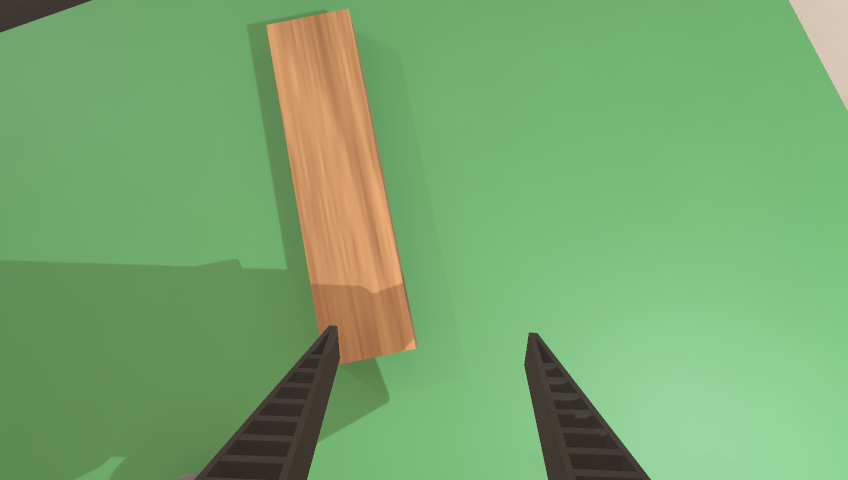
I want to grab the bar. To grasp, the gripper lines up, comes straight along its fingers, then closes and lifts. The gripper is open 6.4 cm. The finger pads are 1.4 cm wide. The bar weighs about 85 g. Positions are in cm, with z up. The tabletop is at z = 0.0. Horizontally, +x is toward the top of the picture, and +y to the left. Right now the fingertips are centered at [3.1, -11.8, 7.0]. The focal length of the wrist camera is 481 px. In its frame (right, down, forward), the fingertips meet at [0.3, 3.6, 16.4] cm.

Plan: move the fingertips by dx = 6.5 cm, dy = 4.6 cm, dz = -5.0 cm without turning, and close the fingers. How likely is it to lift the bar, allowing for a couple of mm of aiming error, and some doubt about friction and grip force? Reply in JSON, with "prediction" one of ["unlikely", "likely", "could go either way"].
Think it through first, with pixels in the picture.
Open fingertips: [264, 191] and [401, 195]
Their height above the table: 2.0 cm
Way in: clear.
The fingers overlap it by 0.6 cm from their tips.
Width at the pads: 4.3 cm
Once gripped, the pads press on it about 15° from head-on.
Weight: about 85 g
Center of mass: [341, 184]
The pads can hold that.
Answer: {"prediction": "likely"}
